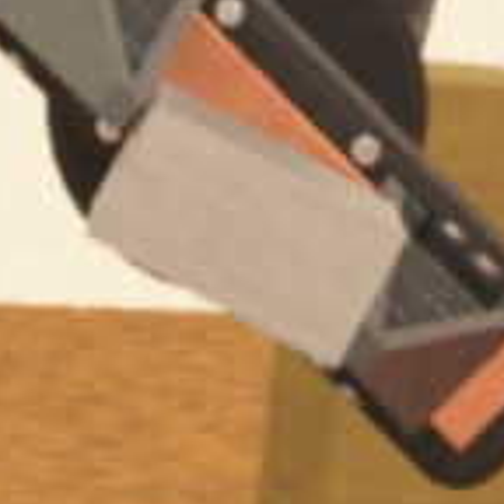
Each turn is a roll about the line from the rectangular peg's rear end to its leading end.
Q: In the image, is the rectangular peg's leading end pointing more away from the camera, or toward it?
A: toward
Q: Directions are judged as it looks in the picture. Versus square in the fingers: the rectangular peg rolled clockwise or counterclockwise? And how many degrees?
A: counterclockwise, 17°
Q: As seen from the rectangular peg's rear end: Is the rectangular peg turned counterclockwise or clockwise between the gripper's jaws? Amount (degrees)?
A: clockwise, 17°
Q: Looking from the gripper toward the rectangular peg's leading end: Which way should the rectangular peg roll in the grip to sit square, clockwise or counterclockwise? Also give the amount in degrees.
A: counterclockwise, 17°
